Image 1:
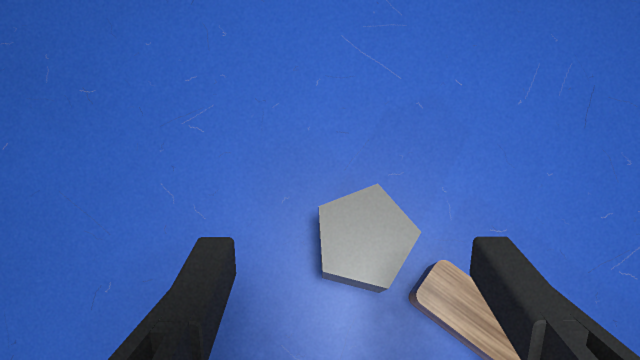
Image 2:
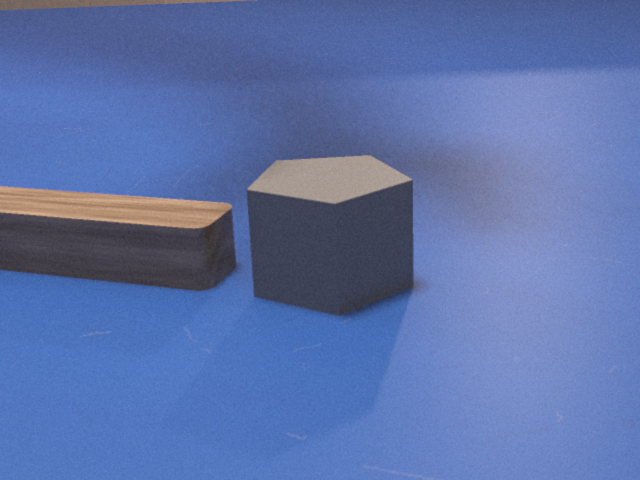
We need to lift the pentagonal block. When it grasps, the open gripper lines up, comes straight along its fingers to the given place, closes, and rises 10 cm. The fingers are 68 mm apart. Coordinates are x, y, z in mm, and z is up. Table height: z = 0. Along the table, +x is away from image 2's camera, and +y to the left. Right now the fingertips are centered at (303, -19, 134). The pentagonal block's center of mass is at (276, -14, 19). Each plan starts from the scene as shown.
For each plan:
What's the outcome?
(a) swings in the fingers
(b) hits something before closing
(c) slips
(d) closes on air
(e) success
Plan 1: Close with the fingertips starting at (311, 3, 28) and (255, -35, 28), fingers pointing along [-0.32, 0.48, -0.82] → e
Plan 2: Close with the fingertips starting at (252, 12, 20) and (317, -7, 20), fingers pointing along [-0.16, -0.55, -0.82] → e
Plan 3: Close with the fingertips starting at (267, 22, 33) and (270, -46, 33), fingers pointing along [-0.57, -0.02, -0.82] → e
